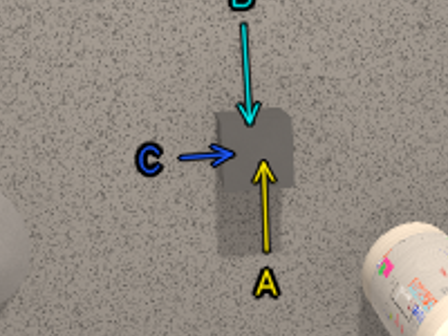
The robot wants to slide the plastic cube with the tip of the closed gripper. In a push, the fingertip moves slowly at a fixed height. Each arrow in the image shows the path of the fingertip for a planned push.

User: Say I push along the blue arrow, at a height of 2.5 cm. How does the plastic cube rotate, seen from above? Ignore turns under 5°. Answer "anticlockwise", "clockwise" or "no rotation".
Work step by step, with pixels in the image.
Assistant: The push goes from (180, 157) to (231, 154).
In the image, it goes mostly right.
The center of mass is at (253, 148). Projected to the push's height, it's at (256, 153).
The push's line passes through the center of mass.
Pushing right, through the center of mass, slides it with almost no turn.
Answer: no rotation
